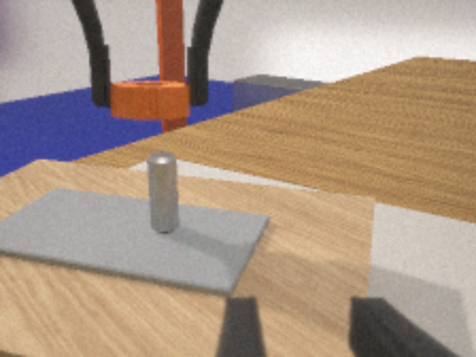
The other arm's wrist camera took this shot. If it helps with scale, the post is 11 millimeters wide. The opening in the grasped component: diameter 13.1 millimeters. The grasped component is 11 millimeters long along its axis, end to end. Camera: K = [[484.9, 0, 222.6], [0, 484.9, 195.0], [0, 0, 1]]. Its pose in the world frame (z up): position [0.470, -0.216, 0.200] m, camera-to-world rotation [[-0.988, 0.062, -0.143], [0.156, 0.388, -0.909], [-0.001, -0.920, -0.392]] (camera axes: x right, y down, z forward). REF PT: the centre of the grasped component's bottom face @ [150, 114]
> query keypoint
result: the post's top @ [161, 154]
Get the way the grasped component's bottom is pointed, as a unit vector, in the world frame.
[0.03, 0.10, -0.99]
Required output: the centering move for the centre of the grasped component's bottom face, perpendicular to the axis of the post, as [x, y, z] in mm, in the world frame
[-3.0, 7.4, 0.0]
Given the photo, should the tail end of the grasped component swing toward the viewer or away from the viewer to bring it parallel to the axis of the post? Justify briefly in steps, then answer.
If it were straight, the grasped component would be seen about 77° from end-on
It's seen about 82° from end-on
Its tail end leans 82 - 77 = 5° away from the viewer, so its bottom points toward the viewer
=> Toward
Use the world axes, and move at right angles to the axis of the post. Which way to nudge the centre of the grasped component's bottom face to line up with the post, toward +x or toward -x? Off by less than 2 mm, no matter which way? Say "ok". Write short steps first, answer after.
Move to the right ≈ 3.1 mm, along [-1.00, 0.01, 0.00]
Move away from the viewer ≈ -7.4 mm, along [-0.01, -1.00, 0.00]
x: 3.1 × -1.0 + -7.4 × -0.01 = -3.0 mm
=> -x
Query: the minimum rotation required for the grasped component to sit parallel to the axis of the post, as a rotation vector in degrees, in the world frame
[-5, 2, 0]
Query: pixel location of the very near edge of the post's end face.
[161, 158]
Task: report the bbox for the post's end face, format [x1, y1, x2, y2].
[150, 151, 172, 158]
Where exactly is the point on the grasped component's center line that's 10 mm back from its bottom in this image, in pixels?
[150, 87]
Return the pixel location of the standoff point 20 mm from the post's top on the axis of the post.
[158, 100]
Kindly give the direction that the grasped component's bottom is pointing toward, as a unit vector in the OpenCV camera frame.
[-0.02, 0.95, 0.30]
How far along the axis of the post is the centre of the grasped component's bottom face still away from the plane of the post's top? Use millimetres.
13.5 mm
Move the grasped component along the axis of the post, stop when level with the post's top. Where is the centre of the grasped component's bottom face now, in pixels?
[152, 149]
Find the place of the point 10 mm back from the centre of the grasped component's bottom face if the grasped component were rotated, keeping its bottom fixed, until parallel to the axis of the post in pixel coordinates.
[149, 87]
